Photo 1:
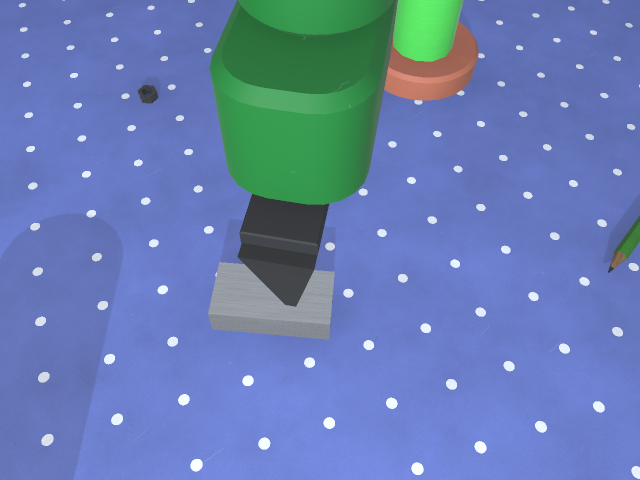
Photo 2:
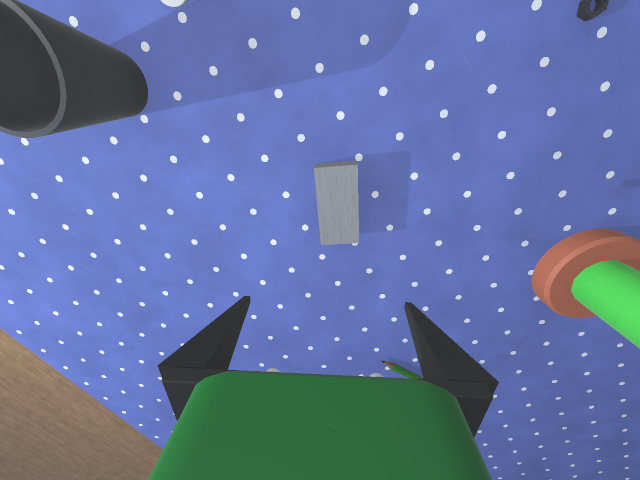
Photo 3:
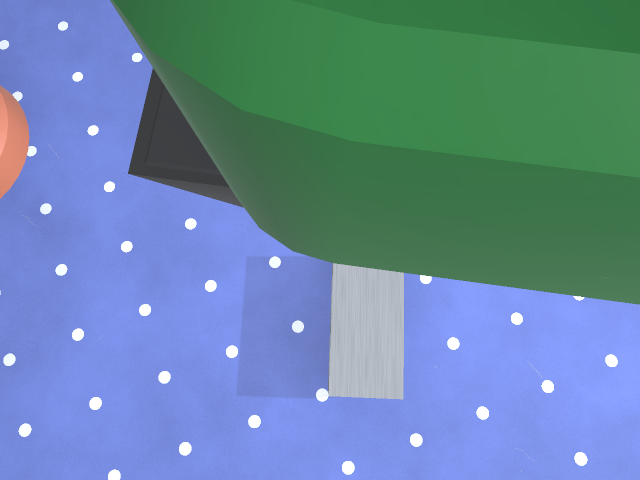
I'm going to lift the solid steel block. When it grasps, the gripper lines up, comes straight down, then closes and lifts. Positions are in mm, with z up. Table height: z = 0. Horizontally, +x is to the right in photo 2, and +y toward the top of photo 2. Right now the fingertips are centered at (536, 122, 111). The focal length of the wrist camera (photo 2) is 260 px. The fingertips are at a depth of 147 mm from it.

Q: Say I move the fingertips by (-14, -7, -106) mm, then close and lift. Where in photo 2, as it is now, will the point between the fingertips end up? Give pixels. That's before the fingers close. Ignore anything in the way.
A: (314, 234)

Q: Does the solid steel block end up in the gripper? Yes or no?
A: No

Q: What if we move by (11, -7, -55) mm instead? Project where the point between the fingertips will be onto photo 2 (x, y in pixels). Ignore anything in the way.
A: (343, 263)

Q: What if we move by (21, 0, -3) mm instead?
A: (363, 298)
